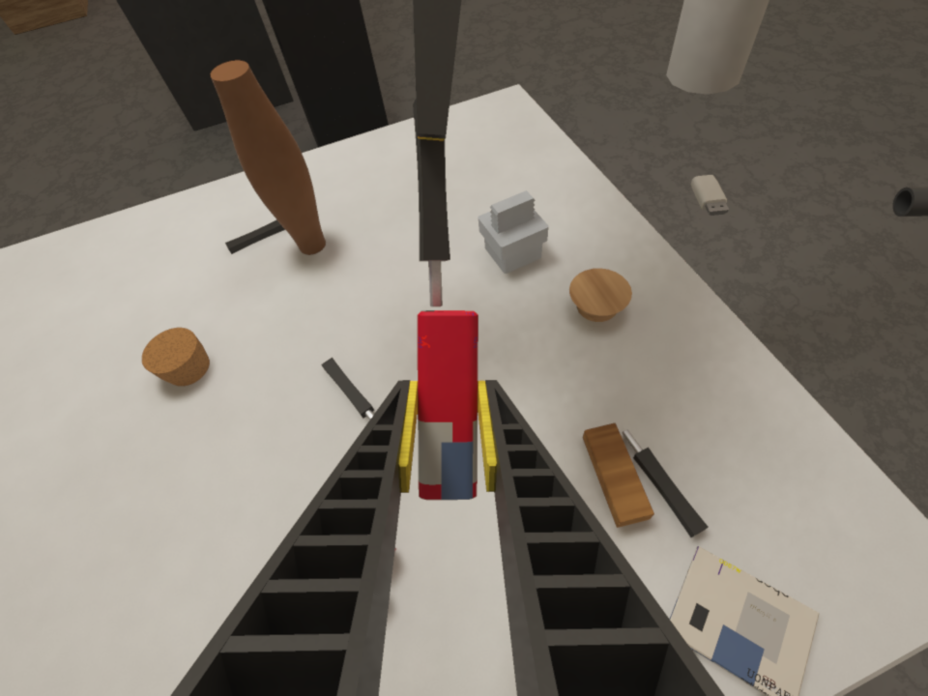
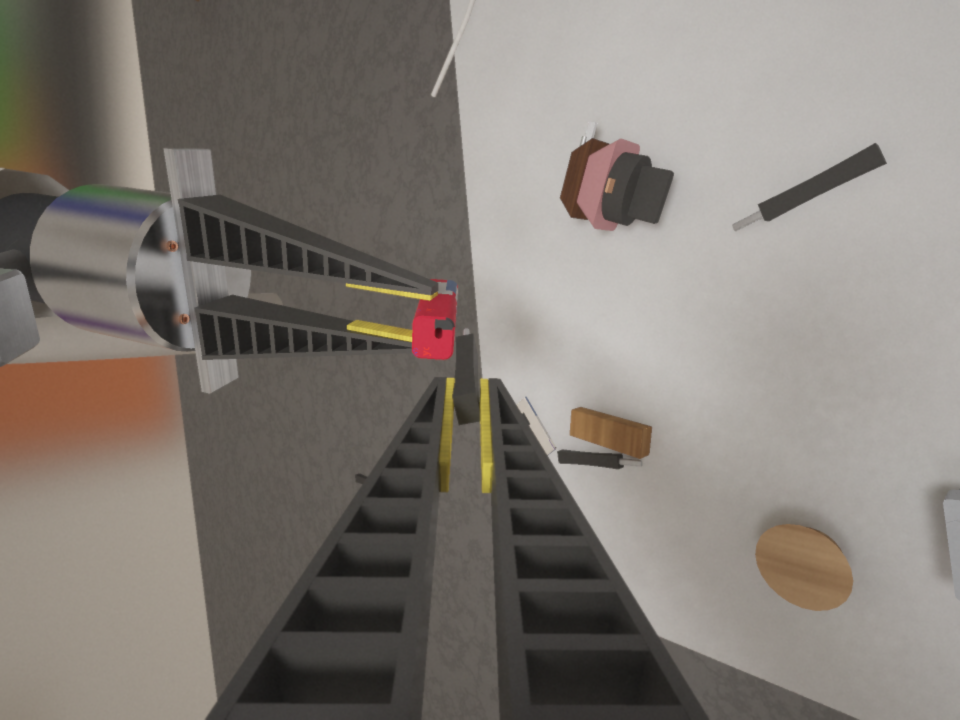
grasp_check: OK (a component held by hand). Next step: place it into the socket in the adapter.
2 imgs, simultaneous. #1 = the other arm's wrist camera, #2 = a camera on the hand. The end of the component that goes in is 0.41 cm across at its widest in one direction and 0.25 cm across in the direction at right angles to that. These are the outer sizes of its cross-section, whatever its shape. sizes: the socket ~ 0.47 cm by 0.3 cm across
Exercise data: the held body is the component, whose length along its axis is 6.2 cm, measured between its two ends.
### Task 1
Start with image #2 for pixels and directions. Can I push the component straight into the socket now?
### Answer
Not yet. Twist the component 15 degrees clockwise, as seen from its back end. Shift the component 10.7 mm left and 1.4 mm away from the camera. Then guide it straight in.
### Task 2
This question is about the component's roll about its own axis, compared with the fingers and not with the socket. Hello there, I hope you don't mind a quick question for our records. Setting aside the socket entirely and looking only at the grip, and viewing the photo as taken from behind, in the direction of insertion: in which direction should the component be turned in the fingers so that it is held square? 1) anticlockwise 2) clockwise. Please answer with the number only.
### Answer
2
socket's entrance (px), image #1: (439, 311)
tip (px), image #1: (436, 306)
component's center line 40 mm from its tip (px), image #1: (431, 177)
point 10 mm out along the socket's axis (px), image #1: (439, 277)
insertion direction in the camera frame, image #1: [0.00, 0.99, 0.12]
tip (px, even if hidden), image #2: (466, 333)
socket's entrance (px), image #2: (438, 333)
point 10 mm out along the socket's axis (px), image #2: (437, 342)
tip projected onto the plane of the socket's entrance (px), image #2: (466, 332)
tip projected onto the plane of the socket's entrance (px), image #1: (436, 309)
